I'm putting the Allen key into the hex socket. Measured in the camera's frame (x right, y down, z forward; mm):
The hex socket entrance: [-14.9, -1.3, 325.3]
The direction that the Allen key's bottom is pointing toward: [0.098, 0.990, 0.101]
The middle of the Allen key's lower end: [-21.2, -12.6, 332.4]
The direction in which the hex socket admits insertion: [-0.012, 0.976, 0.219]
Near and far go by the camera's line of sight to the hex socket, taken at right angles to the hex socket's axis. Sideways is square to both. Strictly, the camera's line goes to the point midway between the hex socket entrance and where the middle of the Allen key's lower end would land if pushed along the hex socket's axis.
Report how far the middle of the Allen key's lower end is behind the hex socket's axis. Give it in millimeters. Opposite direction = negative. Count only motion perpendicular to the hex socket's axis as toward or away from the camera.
9.7

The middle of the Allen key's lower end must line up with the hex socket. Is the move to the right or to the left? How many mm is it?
5.8 mm right

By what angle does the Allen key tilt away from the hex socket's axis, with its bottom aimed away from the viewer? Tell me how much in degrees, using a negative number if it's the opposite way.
-7

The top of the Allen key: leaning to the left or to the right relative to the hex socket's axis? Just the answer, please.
Left
